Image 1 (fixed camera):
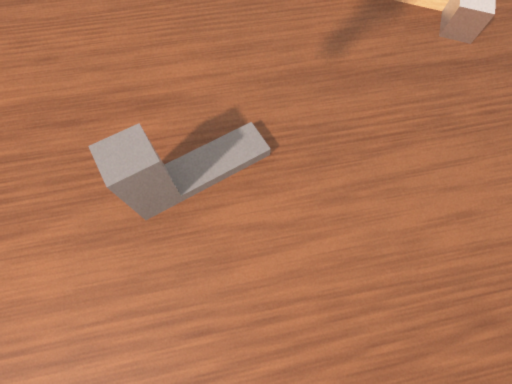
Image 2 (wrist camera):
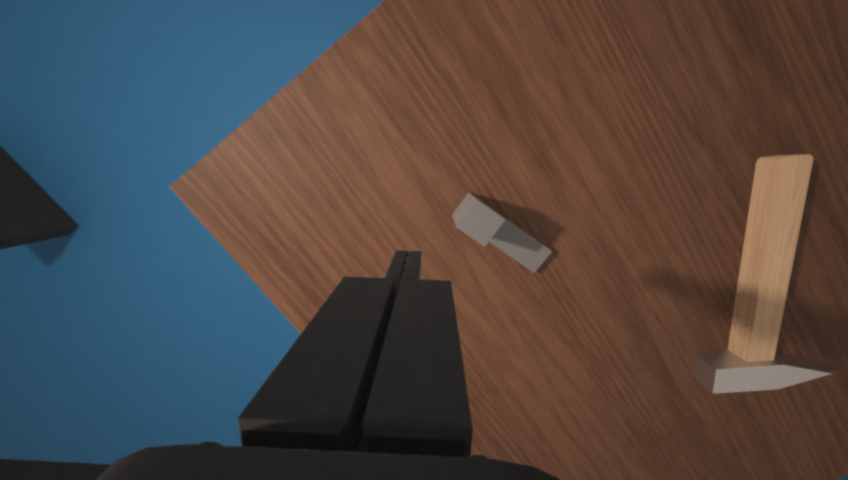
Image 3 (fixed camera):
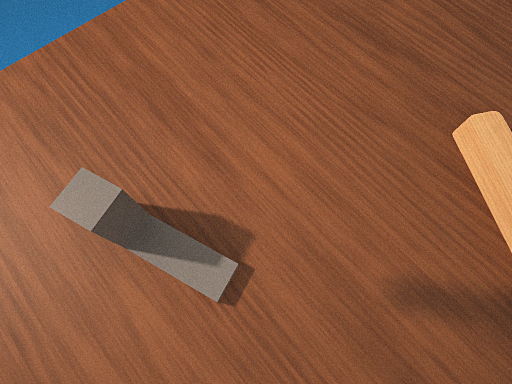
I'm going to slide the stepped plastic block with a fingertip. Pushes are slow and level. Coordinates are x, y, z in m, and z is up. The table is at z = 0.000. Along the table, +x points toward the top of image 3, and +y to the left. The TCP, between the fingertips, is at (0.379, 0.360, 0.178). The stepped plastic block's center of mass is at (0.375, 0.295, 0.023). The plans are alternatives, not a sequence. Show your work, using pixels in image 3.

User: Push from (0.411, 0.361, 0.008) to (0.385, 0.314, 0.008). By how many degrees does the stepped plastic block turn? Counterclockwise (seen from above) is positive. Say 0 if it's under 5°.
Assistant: Center of mass: (130, 226)
Path: (57, 185) to (114, 217)
The line of the push goes through the center of mass.
That leaves almost no lever to turn it.
Answer: 0

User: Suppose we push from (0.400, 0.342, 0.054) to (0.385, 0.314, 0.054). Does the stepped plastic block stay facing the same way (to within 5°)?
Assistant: Center of mass: (130, 226)
Path: (42, 173) to (82, 196)
The line of the push goes through the center of mass.
That leaves almost no lever to turn it.
Answer: Yes.
